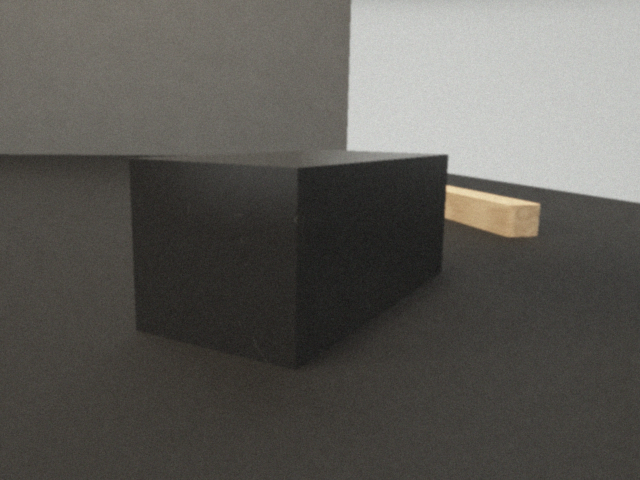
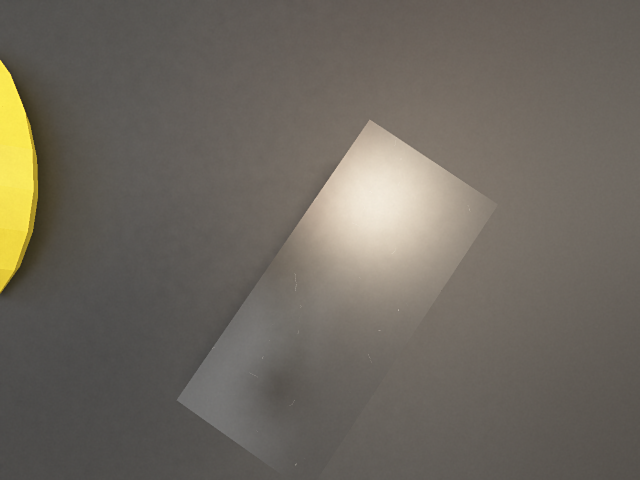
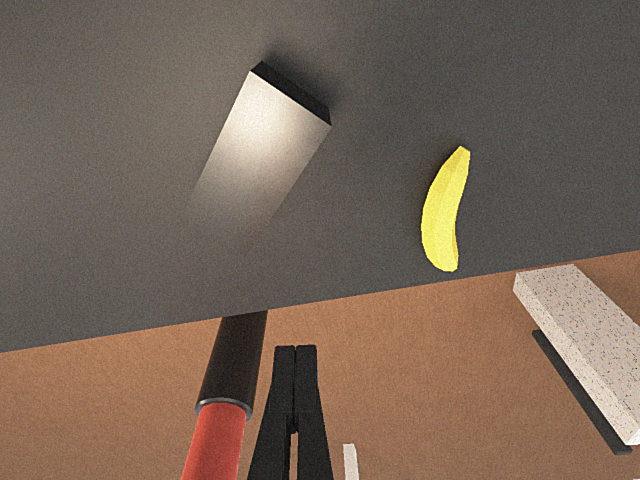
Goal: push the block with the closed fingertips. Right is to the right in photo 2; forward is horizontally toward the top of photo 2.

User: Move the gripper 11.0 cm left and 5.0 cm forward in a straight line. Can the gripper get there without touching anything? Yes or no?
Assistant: Yes
